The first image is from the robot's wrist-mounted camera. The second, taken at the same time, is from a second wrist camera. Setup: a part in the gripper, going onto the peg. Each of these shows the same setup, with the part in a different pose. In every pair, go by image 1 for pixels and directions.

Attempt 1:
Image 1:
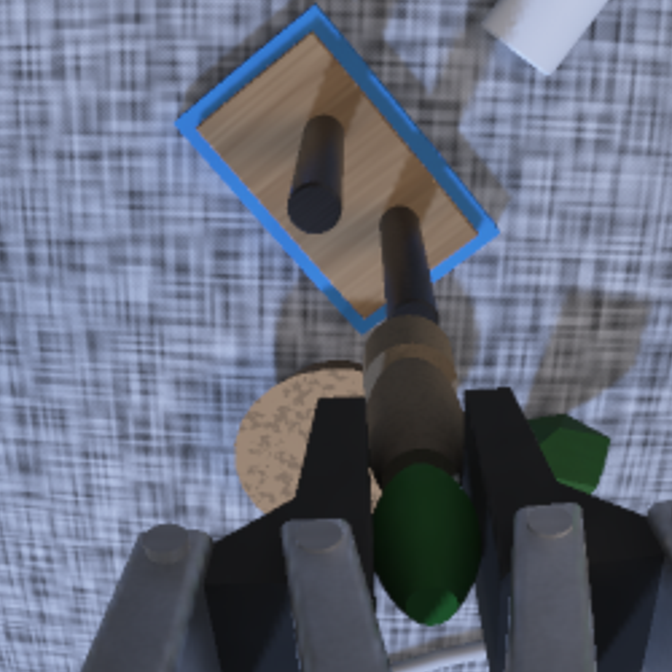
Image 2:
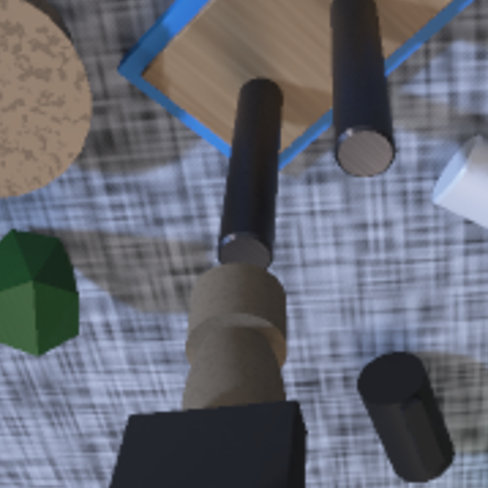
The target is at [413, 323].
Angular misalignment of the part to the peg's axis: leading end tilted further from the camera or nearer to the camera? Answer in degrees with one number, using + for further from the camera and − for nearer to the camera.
2
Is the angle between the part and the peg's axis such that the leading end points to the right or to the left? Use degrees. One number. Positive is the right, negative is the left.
0
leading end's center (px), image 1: [407, 355]
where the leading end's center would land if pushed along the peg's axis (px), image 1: [403, 323]

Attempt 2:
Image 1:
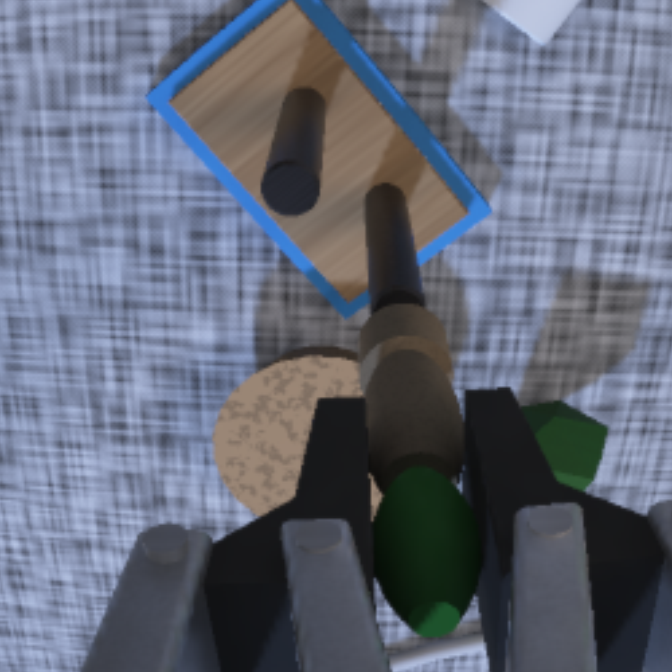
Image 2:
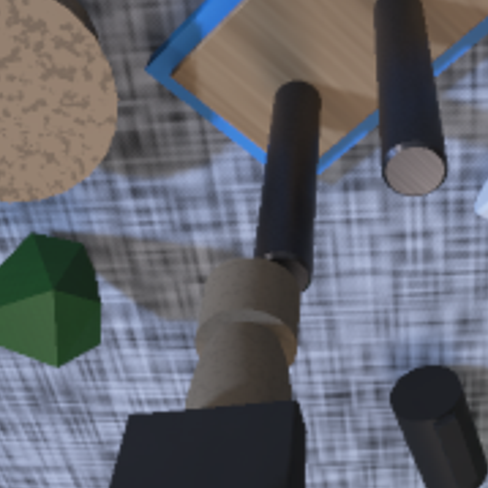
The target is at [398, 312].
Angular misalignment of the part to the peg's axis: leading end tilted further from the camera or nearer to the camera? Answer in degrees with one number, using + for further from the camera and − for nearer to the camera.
0
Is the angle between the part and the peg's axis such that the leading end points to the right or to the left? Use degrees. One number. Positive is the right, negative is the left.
0
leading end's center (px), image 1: [402, 342]
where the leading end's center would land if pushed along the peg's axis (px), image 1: [401, 336]

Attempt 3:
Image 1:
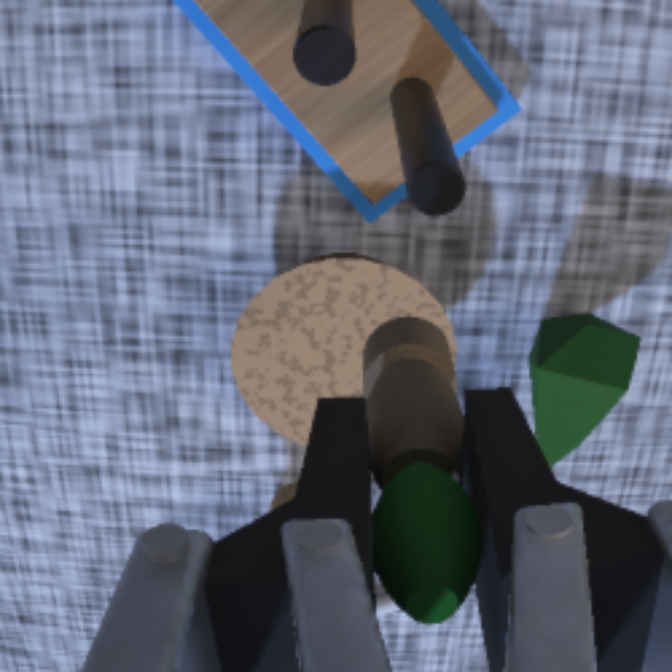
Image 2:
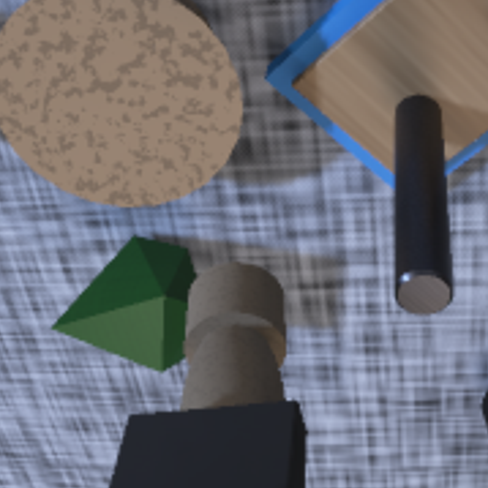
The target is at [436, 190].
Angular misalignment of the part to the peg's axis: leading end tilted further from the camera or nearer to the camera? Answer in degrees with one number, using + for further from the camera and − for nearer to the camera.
7
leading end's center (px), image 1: [406, 356]
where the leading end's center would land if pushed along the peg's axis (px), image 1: [405, 346]

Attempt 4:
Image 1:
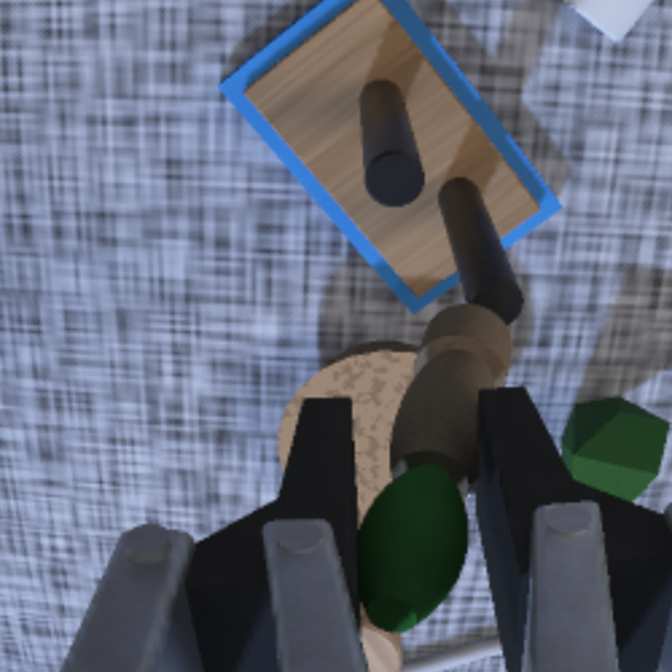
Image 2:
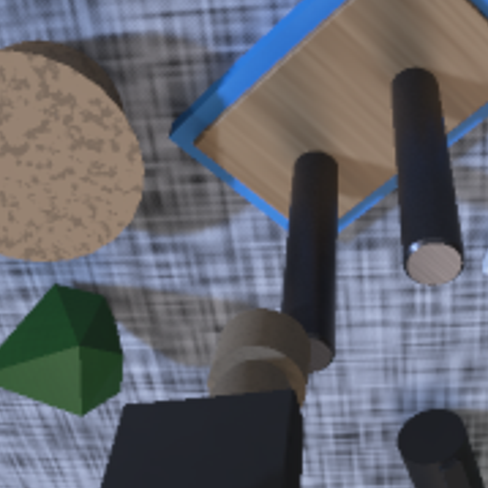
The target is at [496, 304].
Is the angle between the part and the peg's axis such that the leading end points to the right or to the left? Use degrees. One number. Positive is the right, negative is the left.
13
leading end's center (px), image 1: [468, 343]
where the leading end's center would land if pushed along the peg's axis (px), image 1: [466, 336]
